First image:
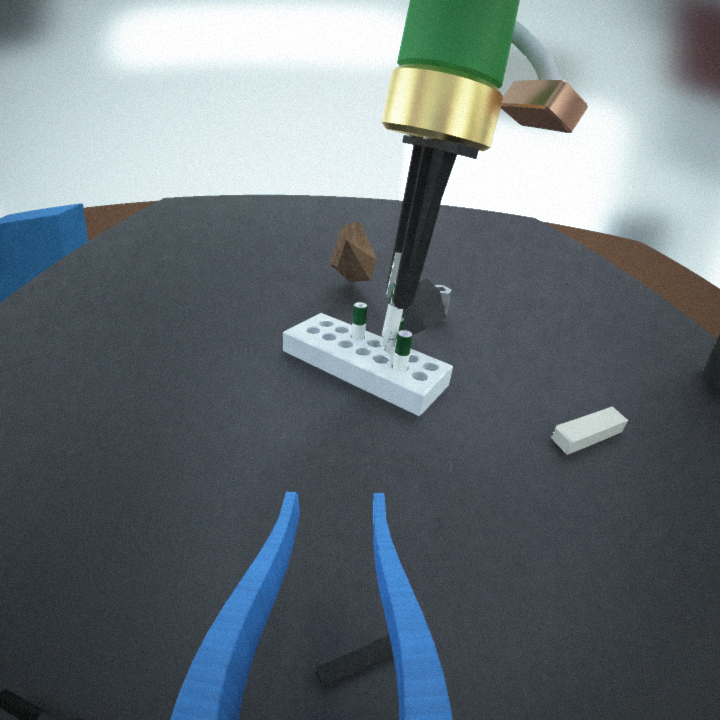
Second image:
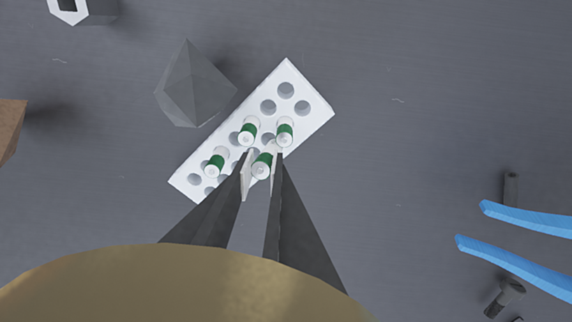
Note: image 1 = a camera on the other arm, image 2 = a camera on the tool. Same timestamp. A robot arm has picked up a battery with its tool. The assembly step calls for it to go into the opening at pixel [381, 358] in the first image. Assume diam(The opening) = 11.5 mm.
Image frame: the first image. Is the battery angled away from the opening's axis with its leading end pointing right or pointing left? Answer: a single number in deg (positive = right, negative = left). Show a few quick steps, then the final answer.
Leading end at (387, 344)
20 mm back along its center line: (393, 317)
If it were straight, that would be at (390, 319)
The difference has a component of 2.9 px right
At about 1.48 px/mm, that's 2.9 / 1.48 = 2.0 mm
Its tail end leans asin(2.0 / 20) = 6° that way, so its leading end points left
Answer: -6
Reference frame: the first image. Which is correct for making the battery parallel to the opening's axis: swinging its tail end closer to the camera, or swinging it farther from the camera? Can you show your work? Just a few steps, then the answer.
Leading end at (387, 344)
20 mm back along its center line: (393, 317)
If it were straight, that would be at (390, 319)
The difference has a component of 2.0 px farther from the camera
At about 0.65 px/mm, that's 2.0 / 0.65 = 3.1 mm
Its tail end leans asin(3.1 / 20) = 9° that way, so its leading end points closer to the camera
Answer: closer
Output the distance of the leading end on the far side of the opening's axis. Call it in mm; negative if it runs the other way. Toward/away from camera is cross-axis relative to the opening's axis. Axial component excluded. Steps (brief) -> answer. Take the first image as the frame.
The first image: leading end at (387, 344), opening at (381, 358)
The second image: leading end at (275, 146), opening at (268, 139)
Let g be the gap along the axis, d the offset away from the first image's camera, and s the offset to the right in the first image
s ≈ 3.0 mm
In the first image it looks 10.1 mm out along the axis: 0.85 g + 0.52 d = 10.1
In the second image it looks 5.1 mm across the axis (right is positive): -1.0 d + 0.09 s = 5.1
Solving: g = 14.8 mm, d = -4.8 mm
Answer: -4.8
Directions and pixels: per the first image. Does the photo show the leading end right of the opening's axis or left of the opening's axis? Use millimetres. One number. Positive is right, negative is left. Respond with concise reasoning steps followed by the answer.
Leading end at (387, 344), opening at (381, 358)
Gap along the axis ≈ 14.8 mm
Pushed straight in, it lands at (384, 362)
Its miss has a component of 4.2 px right
Scale that way ≈ 1.39 px/mm
Offset = 4.2 / 1.39 = 3.0 mm
Answer: 3.0
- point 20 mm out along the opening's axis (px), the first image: (384, 334)
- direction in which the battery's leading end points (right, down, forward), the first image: [-0.19, 0.90, 0.40]
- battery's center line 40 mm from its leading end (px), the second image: (261, 167)
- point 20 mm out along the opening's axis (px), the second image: (266, 151)
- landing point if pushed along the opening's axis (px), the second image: (276, 138)
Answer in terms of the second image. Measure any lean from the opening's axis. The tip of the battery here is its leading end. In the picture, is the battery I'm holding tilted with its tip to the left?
No
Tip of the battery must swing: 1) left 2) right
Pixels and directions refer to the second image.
1
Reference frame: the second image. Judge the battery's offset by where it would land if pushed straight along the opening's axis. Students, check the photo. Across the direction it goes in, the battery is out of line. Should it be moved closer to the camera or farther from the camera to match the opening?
Farther
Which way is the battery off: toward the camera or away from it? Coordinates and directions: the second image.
Toward the camera, 2.4 mm.
